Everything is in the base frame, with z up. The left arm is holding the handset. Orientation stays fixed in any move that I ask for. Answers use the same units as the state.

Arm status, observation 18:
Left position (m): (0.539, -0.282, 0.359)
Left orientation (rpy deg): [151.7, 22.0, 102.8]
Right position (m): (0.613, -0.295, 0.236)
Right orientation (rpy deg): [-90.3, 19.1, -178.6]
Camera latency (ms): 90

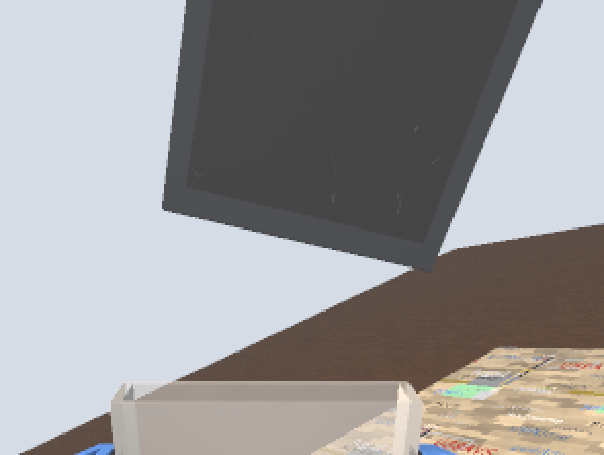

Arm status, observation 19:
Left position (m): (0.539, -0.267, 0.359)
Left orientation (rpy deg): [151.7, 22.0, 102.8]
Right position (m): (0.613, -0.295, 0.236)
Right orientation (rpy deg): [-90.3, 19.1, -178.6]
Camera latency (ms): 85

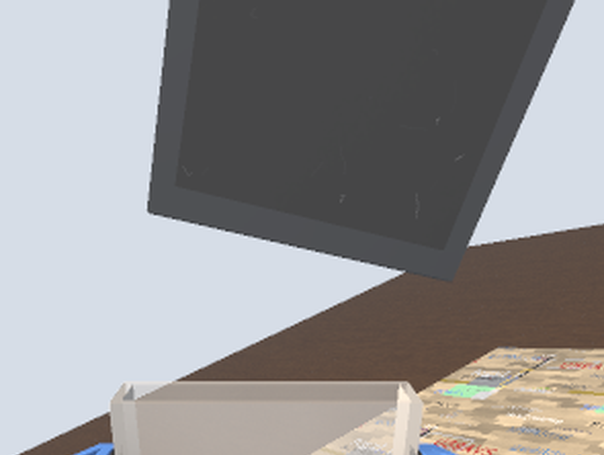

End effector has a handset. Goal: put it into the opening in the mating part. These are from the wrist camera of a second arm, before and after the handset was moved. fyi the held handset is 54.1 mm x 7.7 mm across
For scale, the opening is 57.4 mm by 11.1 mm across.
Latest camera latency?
85 ms
